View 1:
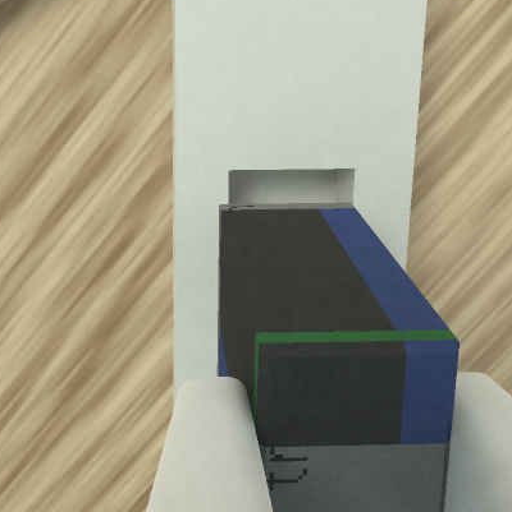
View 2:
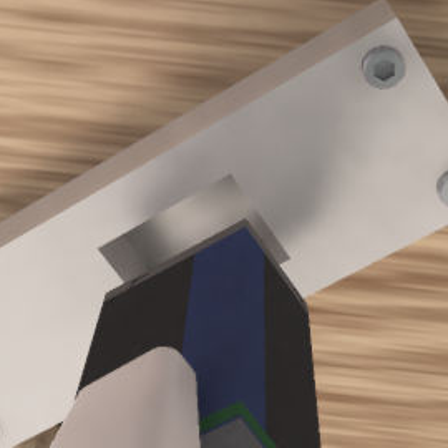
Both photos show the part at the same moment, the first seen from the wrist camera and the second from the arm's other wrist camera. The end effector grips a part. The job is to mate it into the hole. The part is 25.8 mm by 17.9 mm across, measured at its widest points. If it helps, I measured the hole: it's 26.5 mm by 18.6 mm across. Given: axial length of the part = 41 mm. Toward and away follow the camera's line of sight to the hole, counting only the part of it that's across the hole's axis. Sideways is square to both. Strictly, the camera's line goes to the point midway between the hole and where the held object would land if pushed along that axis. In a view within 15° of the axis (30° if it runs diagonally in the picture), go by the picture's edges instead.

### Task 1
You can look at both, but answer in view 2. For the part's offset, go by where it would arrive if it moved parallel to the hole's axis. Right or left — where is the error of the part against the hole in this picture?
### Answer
Right
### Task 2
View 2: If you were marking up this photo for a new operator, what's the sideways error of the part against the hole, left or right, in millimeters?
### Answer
Right, 2.7 mm
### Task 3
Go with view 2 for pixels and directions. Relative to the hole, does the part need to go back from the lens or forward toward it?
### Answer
Forward toward the lens, 1.2 mm.
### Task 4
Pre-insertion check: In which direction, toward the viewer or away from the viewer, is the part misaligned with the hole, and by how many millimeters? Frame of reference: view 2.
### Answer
Away from the viewer, 1.2 mm
